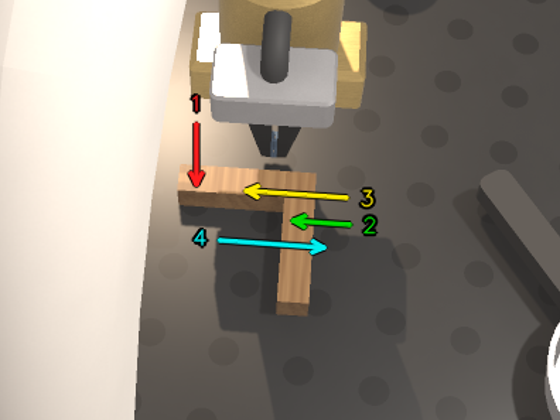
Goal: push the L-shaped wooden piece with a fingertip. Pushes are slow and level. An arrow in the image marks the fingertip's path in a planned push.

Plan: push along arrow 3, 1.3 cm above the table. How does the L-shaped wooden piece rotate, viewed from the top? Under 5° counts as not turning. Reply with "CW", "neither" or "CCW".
CCW
